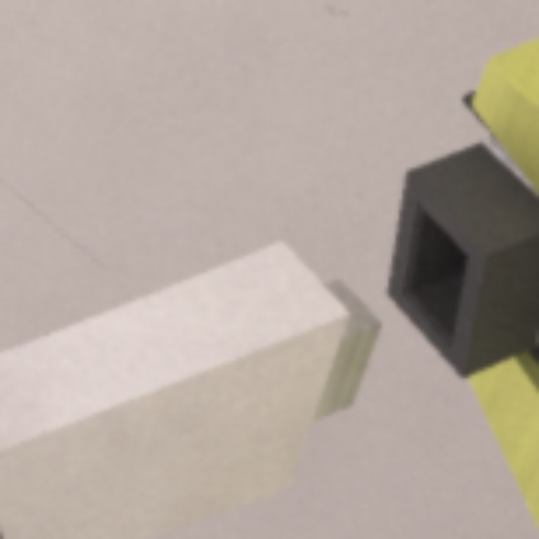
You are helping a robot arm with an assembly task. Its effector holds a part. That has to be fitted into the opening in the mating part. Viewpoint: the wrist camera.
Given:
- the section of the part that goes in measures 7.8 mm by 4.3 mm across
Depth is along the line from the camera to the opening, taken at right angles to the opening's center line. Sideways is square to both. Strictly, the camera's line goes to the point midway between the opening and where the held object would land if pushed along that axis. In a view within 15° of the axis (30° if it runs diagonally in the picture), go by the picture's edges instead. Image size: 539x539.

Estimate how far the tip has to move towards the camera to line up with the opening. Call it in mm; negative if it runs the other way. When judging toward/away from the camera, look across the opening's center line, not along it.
0
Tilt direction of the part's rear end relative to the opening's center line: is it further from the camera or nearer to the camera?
nearer
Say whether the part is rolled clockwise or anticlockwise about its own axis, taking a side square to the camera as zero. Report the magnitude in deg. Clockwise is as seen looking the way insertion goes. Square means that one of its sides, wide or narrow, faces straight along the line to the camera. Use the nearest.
anticlockwise, 32°
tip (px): (347, 341)
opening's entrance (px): (434, 275)
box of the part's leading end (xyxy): [313, 277, 384, 405]
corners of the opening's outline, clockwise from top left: (420, 209), (464, 255), (448, 340), (406, 294)
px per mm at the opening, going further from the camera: 7.3
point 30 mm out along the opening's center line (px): (49, 433)
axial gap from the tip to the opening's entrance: 8 mm
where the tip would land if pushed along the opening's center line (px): (447, 300)
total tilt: 10°
